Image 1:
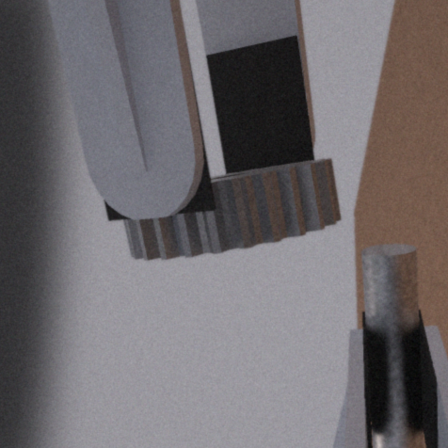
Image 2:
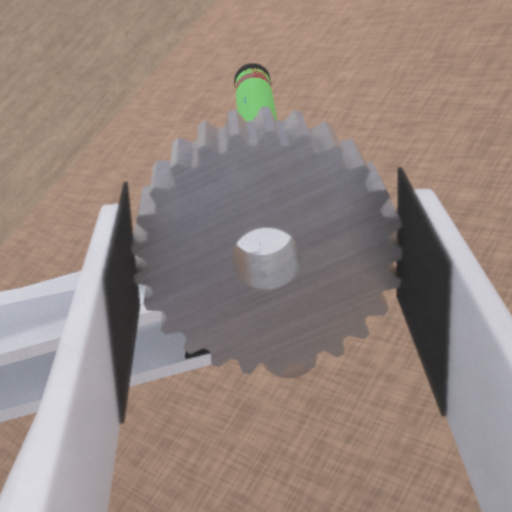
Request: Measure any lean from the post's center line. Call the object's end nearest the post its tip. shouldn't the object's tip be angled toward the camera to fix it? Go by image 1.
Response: no
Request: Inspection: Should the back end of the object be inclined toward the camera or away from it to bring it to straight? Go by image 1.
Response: The back end should be inclined 3° toward the camera.
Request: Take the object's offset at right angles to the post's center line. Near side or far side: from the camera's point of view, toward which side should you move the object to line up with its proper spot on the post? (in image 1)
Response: Near side
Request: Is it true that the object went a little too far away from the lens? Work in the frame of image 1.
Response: Yes
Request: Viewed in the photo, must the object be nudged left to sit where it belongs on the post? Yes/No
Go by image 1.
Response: No
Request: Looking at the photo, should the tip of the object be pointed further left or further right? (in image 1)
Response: It should be pointed further left.
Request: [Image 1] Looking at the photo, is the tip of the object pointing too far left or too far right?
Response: It's pointing too far right.
